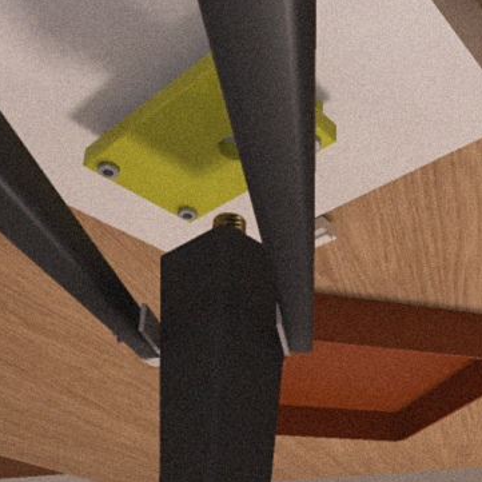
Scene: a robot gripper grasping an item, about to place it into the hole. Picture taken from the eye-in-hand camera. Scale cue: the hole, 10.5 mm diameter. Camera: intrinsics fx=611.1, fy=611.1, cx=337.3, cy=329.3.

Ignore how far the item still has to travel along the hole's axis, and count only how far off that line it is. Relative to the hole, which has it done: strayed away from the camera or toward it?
away
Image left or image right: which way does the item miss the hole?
Image left
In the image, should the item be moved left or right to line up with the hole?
Right
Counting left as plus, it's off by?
1 mm
